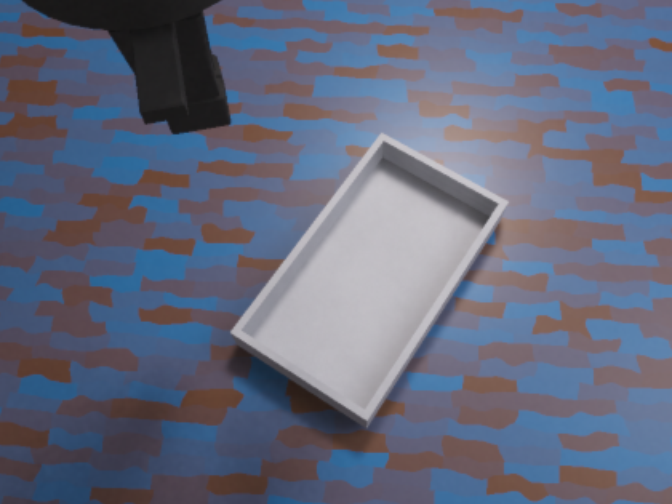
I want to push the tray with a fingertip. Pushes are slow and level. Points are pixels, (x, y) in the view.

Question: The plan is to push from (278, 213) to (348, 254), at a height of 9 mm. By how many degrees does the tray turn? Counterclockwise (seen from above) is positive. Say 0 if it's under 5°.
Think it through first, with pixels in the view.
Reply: In the view, it goes mostly right.
The center of mass is at (374, 275).
The push's line passes through the center of mass.
Pushing right, through the center of mass, slides it with almost no turn.
Answer: 0
